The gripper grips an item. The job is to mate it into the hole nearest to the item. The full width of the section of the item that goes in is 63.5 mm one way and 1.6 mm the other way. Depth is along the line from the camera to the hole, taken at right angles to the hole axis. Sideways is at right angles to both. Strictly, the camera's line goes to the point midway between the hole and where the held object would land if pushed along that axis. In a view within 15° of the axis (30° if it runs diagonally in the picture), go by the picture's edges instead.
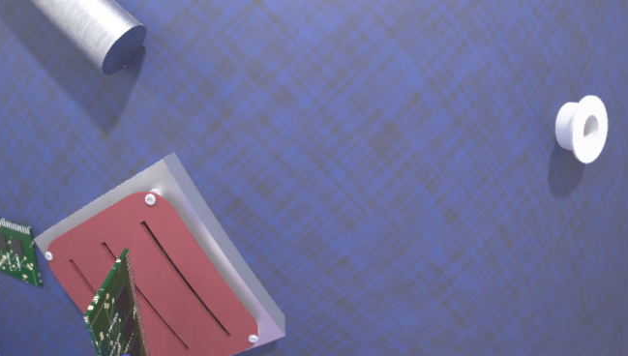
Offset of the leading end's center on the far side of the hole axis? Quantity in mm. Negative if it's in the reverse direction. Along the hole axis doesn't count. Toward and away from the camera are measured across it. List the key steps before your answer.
Leading end at (137,308), hole at (145,301)
Gap along the axis ≈ 7.5 mm
Pushed straight in, it lands at (143,299)
Its miss has a component of 0.7 px nearer to the camera
Scale that way ≈ 1.56 px/mm
Offset = 0.7 / 1.56 = 0.4 mm
Answer: -0.4
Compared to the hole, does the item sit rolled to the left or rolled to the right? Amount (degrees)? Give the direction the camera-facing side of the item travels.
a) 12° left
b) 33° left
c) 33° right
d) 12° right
c
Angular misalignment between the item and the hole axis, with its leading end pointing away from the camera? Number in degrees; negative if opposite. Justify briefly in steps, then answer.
Leading end at (137,308)
20 mm back along its center line: (124,341)
If it were straight, that would be at (119,337)
The difference has a component of 1.4 px further from the camera
At about 1.54 px/mm, that's 1.4 / 1.54 = 0.9 mm
Its tail end leans asin(0.9 / 20) = 3° that way, so its leading end points nearer to the camera
Answer: -3
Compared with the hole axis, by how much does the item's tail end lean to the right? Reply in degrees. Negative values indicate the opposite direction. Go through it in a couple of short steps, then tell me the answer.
Leading end at (137,308)
20 mm back along its center line: (124,341)
If it were straight, that would be at (119,337)
The difference has a component of 5.5 px to the right
At about 2.67 px/mm, that's 5.5 / 2.67 = 2.1 mm
Its tail end leans asin(2.1 / 20) = 6° that way, so its leading end points to the left
Answer: 6
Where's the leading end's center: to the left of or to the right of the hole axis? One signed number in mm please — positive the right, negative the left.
-1.5
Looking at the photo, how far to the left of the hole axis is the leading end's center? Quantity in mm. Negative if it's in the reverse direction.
1.5
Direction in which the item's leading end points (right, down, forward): [-0.04, -0.20, 0.98]
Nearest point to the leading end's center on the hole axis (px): (140,311)
